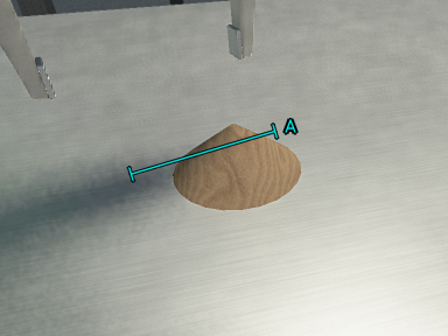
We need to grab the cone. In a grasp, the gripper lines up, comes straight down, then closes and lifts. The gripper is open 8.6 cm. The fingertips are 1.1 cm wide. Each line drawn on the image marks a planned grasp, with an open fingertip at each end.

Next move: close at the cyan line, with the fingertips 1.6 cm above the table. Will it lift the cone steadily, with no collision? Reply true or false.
false
